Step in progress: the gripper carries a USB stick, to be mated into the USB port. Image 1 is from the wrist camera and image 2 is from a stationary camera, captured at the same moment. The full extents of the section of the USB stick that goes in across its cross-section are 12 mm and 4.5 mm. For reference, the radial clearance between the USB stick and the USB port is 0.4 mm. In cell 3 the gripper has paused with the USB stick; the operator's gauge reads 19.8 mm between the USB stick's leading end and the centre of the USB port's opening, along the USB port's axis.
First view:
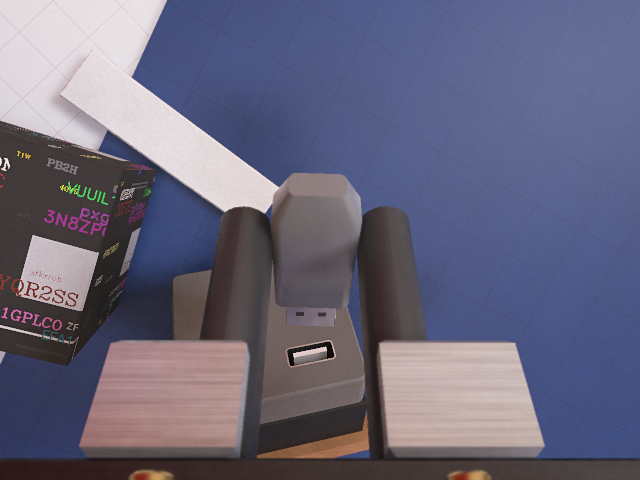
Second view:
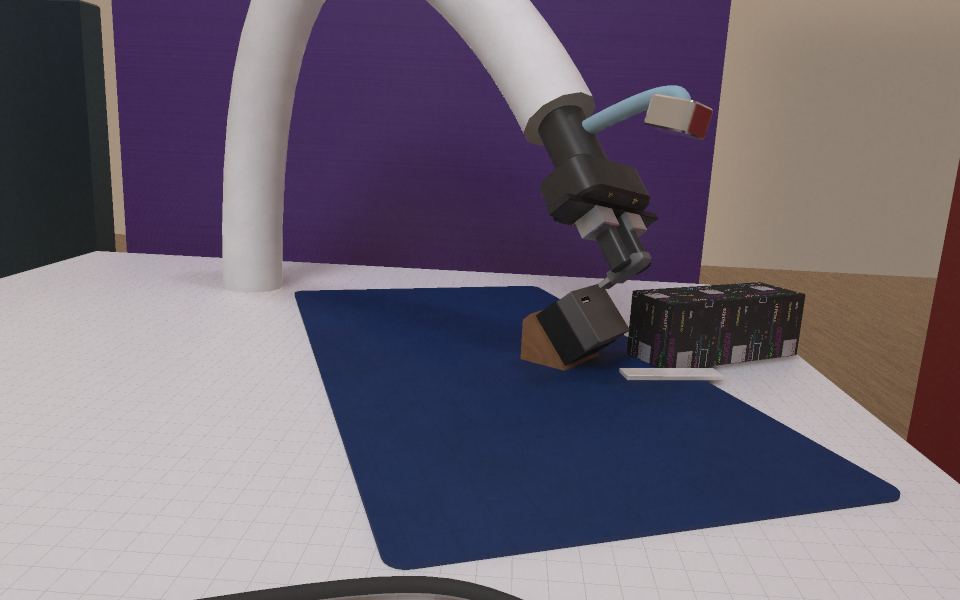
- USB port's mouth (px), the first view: (310, 353)
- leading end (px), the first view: (310, 318)
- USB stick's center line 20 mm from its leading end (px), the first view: (313, 270)
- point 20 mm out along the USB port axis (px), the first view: (309, 315)
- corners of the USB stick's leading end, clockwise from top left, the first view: (286, 310), (334, 311), (334, 327), (285, 325)
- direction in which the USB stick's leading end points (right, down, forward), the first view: [-0.05, 0.65, 0.76]
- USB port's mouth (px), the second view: (586, 299)
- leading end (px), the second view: (603, 286)
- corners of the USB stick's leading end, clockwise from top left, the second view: (597, 283), (606, 284), (609, 289), (599, 288)
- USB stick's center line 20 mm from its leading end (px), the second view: (621, 273)
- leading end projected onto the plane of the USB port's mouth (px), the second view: (585, 299)
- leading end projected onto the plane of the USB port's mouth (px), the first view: (311, 355)

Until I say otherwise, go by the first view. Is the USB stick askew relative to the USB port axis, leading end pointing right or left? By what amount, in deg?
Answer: 2.6° left

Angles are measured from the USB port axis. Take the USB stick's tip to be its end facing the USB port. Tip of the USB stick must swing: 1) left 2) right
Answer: 2

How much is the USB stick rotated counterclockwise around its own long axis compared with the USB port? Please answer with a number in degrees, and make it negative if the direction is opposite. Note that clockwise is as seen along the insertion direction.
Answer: -12.7

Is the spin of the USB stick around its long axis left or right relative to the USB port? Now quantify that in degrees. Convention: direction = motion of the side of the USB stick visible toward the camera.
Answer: 12.7° left

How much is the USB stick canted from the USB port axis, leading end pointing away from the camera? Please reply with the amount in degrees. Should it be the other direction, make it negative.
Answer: 0.2
